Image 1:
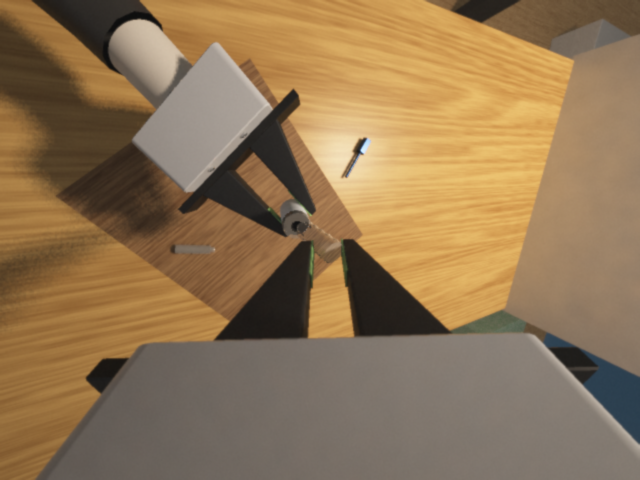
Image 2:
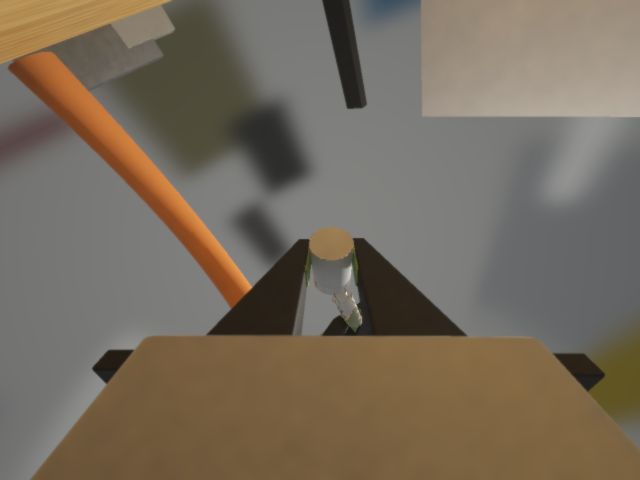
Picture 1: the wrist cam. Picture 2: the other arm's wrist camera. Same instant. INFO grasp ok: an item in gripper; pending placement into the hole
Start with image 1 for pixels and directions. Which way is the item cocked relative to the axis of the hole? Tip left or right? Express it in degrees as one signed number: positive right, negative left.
-13
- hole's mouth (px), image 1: [297, 226]
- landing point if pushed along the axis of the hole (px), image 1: [299, 220]
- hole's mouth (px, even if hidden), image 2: [331, 278]
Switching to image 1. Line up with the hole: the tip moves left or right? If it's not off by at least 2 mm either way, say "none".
left
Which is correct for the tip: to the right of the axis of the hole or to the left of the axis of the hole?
right
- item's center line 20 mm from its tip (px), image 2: [346, 305]
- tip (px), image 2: [339, 292]
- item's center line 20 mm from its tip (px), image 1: [312, 236]
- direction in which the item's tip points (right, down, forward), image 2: [-0.30, -0.64, -0.71]
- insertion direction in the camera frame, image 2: [-0.05, -0.67, -0.74]
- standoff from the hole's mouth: 12.6 mm
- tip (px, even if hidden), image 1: [302, 227]
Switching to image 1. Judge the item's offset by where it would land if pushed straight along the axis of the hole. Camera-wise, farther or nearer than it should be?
Nearer
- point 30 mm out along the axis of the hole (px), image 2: [332, 301]
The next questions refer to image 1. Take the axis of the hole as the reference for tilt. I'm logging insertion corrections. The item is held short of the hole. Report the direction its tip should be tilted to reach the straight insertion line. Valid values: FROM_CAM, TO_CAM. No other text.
TO_CAM
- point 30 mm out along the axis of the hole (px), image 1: [303, 246]
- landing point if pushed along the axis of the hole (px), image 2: [340, 282]
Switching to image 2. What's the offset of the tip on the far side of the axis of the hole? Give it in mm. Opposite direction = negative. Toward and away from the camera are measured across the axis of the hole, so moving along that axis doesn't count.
-2.1
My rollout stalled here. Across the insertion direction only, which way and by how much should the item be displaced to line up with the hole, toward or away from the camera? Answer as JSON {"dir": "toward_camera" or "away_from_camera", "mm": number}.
{"dir": "away_from_camera", "mm": 2.1}
